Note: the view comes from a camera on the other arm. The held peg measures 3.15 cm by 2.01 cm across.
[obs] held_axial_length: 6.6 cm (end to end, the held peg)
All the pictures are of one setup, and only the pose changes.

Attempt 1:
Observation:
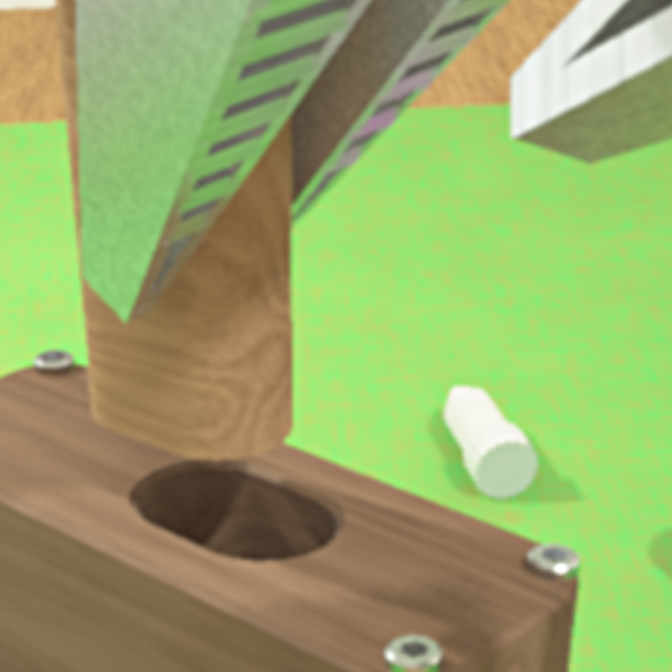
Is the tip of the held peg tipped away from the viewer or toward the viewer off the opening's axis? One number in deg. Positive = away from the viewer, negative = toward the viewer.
0
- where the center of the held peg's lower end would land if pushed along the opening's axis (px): [194, 490]
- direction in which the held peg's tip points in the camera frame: [0.03, 0.80, 0.60]

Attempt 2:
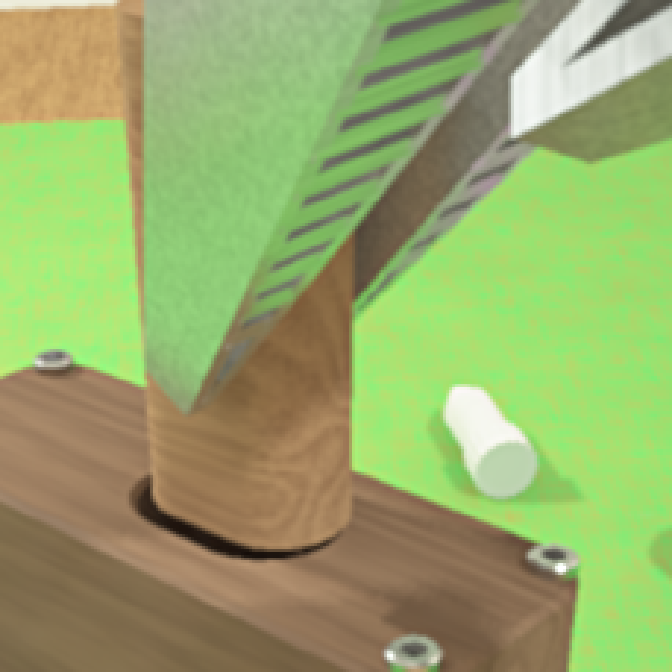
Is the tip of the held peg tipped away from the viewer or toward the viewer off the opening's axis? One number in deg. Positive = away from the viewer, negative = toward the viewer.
0
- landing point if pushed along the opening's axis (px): [250, 506]
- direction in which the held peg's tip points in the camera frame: [0.04, 0.80, 0.60]

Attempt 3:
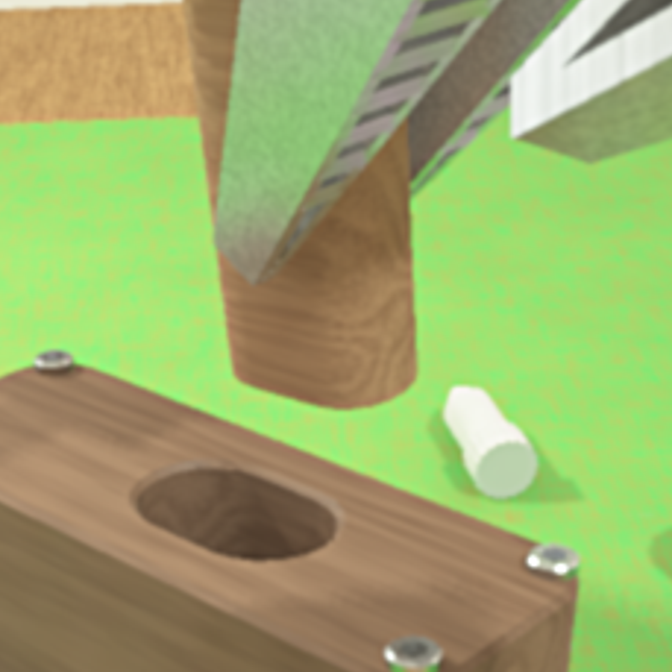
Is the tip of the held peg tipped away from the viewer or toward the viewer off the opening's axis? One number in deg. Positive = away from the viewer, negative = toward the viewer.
5
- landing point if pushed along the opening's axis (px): [322, 415]
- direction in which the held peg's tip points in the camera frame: [0.12, 0.74, 0.66]

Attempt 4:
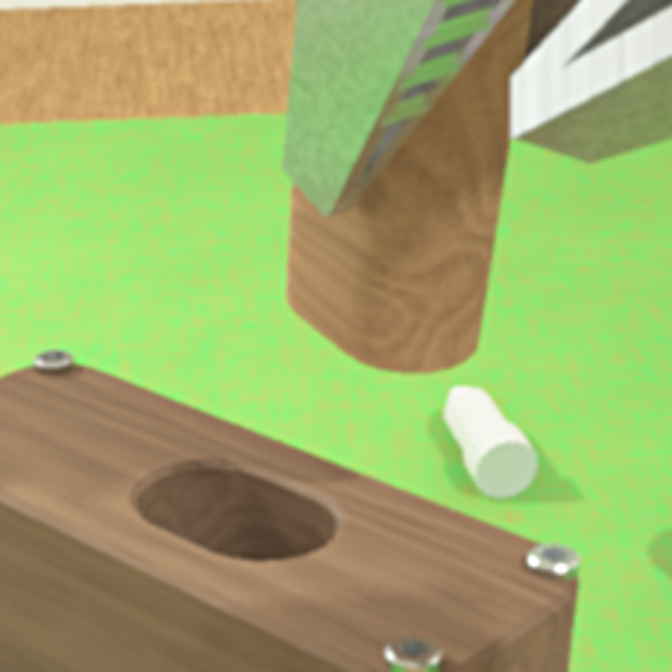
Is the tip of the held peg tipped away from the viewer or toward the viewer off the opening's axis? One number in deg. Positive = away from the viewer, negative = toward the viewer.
7
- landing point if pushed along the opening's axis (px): [376, 482]
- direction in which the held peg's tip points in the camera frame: [-0.03, 0.72, 0.69]

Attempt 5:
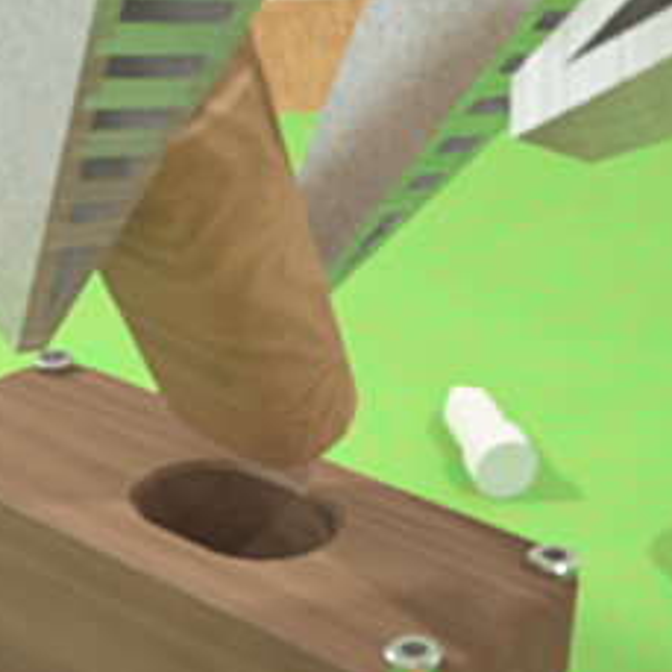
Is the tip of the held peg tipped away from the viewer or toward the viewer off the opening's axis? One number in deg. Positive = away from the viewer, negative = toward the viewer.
32
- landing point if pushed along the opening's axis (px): [258, 474]
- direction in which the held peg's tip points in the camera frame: [0.23, 0.34, 0.91]

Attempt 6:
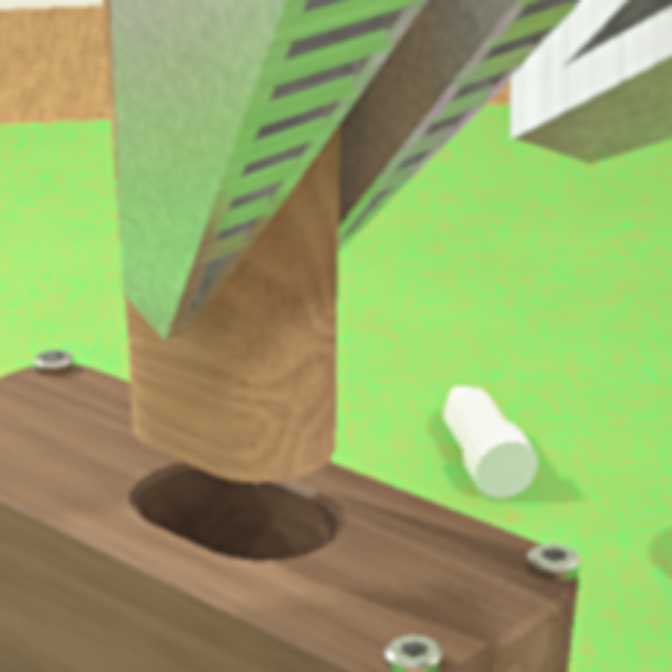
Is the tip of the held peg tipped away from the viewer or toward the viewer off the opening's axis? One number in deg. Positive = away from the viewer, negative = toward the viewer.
0
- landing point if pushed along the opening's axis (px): [235, 507]
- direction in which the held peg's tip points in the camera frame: [0.03, 0.80, 0.60]

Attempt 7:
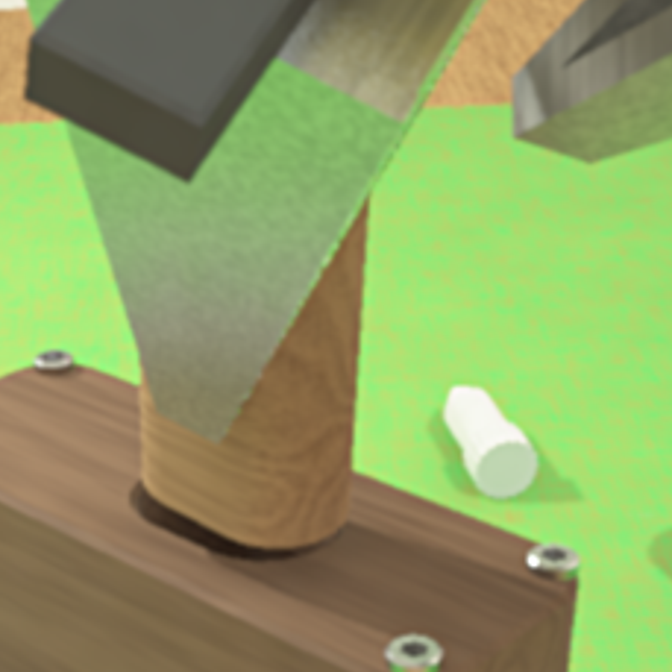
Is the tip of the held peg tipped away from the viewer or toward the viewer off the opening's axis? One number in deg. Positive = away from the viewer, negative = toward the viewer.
5
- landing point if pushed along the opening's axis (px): [246, 531]
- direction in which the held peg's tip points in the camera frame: [0.00, 0.75, 0.67]

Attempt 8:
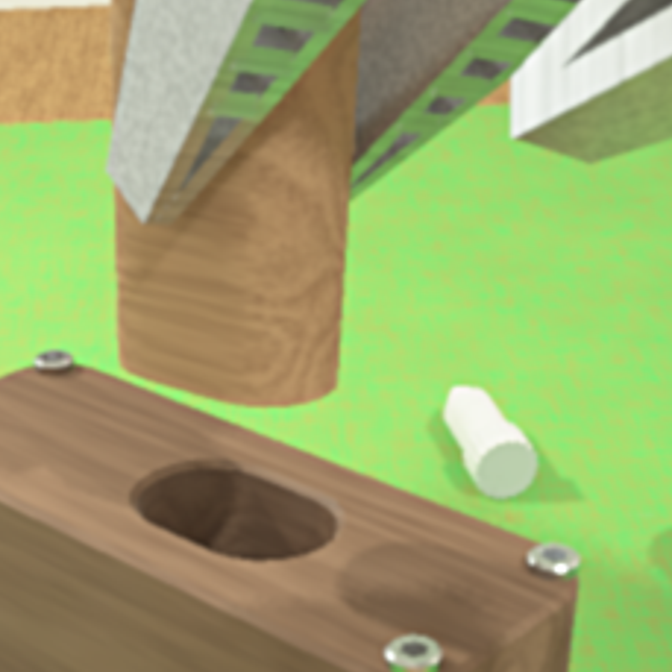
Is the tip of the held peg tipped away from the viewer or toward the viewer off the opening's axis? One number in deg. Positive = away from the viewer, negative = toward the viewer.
-3
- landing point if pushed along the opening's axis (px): [231, 523]
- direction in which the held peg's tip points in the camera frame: [-0.02, 0.83, 0.56]
